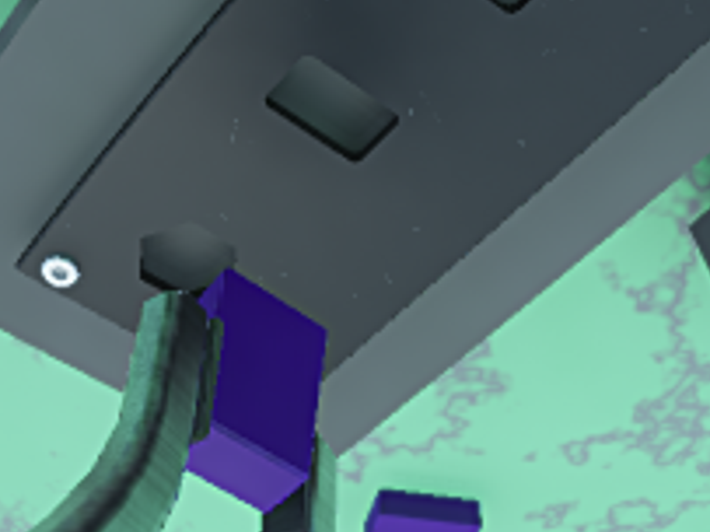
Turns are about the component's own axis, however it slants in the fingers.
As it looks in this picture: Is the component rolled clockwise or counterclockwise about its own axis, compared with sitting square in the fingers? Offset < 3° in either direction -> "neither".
Counterclockwise
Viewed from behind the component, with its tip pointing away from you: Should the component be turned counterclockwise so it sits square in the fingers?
No
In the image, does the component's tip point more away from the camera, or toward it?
Away
